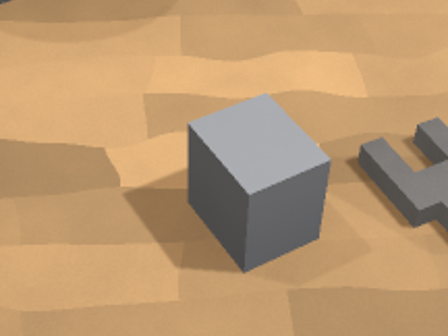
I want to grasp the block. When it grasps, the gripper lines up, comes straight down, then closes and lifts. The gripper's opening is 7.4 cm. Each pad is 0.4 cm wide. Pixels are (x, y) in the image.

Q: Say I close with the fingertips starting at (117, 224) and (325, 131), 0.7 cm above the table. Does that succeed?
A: Yes.
